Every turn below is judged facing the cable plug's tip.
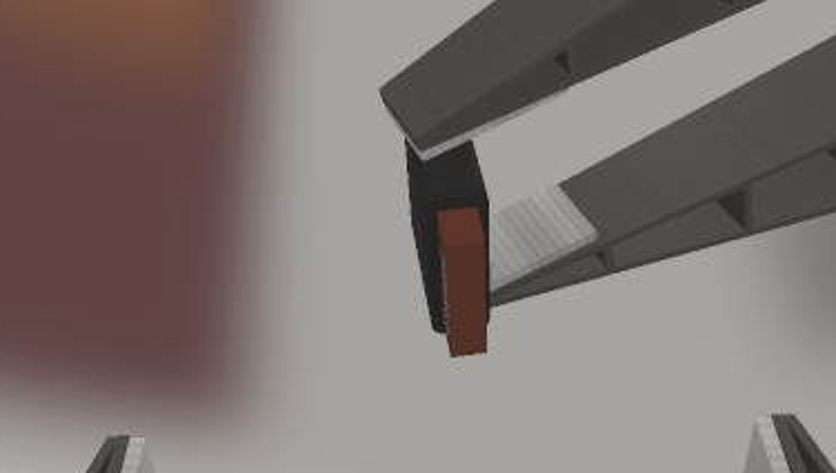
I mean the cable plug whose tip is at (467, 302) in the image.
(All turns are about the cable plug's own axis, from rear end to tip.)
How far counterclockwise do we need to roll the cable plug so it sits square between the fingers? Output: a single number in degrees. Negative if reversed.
11
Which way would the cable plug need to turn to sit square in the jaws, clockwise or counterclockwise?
counterclockwise
